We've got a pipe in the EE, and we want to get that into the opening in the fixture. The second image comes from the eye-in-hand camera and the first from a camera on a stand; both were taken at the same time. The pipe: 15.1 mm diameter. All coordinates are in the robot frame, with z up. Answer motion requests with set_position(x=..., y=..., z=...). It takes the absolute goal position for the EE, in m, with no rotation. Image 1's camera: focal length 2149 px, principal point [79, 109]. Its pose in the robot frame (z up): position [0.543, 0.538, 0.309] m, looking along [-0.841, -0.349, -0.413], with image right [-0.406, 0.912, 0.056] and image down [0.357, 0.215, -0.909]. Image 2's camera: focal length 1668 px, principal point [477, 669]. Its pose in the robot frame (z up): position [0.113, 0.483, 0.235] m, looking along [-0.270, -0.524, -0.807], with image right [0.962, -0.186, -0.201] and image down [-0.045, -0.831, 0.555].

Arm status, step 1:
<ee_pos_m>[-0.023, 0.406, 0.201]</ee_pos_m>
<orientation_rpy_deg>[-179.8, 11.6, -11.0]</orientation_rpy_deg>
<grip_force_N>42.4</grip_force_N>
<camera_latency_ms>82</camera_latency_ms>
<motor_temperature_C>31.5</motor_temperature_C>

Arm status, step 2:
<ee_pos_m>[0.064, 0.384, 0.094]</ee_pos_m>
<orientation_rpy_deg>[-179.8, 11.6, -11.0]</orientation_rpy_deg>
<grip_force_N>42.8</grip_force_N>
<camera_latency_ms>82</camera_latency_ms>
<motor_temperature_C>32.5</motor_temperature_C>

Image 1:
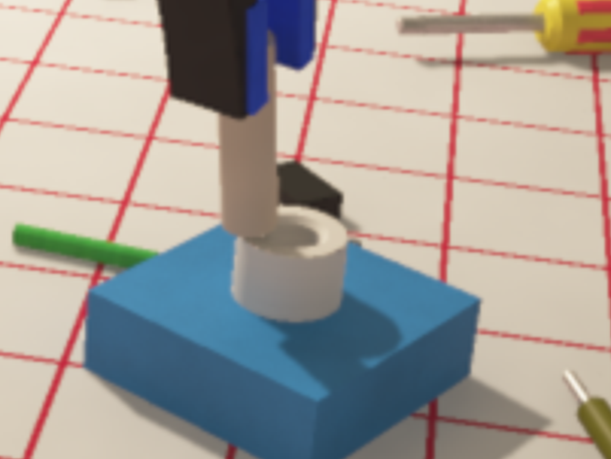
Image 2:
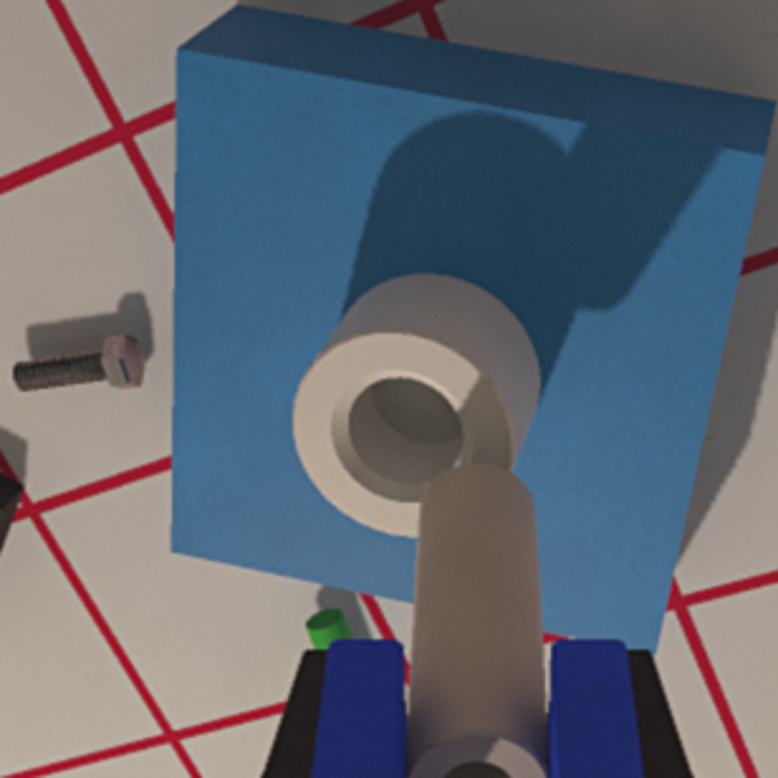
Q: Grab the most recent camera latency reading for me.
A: 82 ms

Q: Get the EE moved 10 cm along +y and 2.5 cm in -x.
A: set_position(x=0.039, y=0.484, z=0.094)

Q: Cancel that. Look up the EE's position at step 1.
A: [-0.023, 0.406, 0.201]
